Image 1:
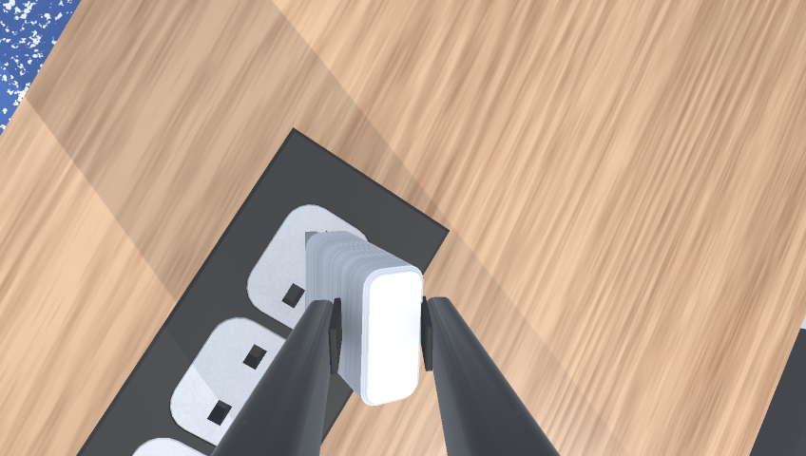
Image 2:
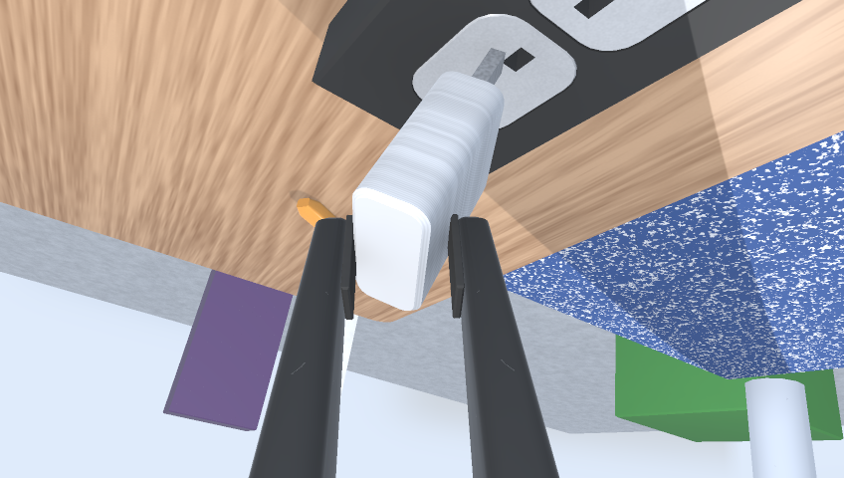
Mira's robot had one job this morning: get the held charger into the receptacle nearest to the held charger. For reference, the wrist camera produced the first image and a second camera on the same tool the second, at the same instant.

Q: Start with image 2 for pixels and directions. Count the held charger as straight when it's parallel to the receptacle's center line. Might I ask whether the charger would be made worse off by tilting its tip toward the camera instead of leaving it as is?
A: No
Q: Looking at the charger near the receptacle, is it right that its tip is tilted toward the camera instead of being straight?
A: No
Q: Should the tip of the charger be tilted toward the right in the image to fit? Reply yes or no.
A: no
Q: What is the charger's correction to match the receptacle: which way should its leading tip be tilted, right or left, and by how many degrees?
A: Left, 16 degrees
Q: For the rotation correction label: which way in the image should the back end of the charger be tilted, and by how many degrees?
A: Right, 16°
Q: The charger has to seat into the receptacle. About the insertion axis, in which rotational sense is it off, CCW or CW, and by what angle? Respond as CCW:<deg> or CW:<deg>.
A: CCW:35
